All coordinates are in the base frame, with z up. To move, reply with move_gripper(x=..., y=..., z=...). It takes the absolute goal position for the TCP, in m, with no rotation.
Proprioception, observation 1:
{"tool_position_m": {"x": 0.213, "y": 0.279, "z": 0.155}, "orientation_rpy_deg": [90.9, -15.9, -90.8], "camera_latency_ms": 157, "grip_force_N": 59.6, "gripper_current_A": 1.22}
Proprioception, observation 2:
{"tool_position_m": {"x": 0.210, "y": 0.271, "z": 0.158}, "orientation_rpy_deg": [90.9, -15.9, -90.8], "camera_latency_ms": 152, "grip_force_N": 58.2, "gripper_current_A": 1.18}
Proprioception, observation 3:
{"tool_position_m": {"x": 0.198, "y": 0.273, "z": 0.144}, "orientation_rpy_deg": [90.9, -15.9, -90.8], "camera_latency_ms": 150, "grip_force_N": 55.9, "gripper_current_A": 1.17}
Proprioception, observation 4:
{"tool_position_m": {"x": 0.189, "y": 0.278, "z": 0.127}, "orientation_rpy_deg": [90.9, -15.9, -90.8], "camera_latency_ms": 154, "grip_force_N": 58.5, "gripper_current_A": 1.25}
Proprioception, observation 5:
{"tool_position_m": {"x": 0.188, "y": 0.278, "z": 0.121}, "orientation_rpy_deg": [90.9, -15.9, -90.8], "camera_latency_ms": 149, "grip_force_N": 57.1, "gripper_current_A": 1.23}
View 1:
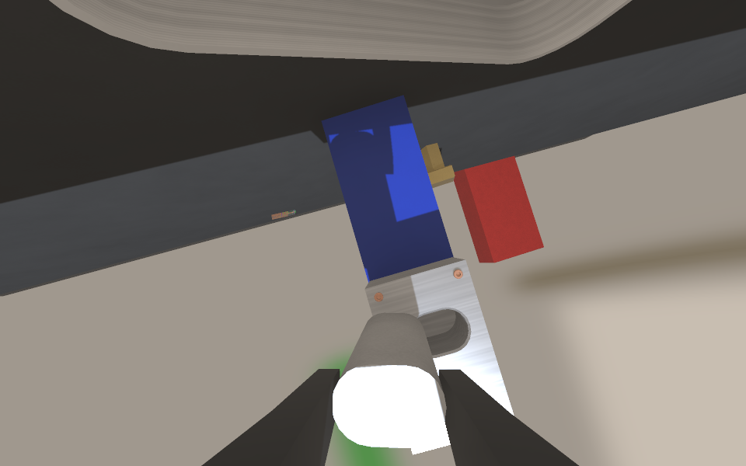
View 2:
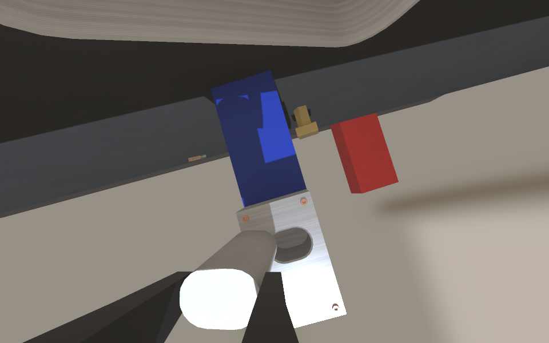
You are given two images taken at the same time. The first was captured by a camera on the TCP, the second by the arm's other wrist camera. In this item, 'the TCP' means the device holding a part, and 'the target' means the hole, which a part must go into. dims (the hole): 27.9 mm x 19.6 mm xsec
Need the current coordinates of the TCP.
{"x": 0.188, "y": 0.278, "z": 0.121}

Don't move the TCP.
move_gripper(x=0.188, y=0.278, z=0.121)

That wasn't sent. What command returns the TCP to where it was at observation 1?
move_gripper(x=0.213, y=0.279, z=0.155)
